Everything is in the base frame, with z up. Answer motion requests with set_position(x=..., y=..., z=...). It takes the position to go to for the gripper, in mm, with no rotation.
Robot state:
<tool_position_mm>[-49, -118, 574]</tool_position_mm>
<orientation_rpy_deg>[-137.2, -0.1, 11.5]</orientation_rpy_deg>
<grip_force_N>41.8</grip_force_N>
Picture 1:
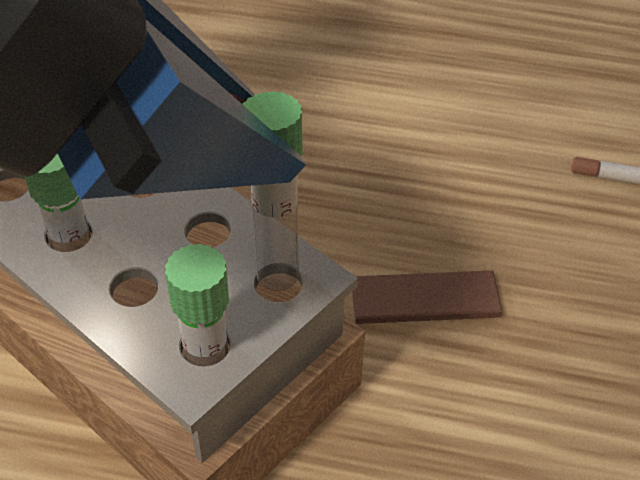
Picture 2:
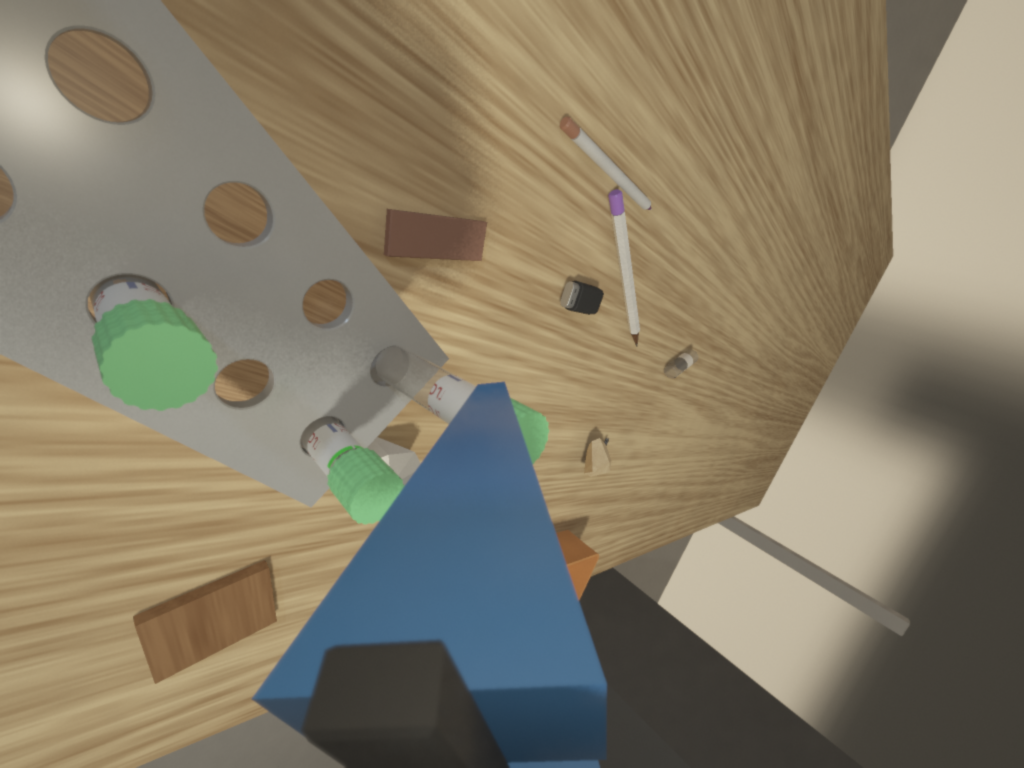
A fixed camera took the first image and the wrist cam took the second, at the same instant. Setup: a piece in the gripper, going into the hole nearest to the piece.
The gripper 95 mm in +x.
set_position(x=46, y=-118, z=574)

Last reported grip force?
41.8 N

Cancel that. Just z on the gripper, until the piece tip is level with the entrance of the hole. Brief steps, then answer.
Now at [-49, -118, 574]
Move by [0, 0, -1]
x: -49 + 0 = -49
y: -118 + 0 = -118
z: 574 - 1 = 573
=> set_position(x=-49, y=-118, z=573)
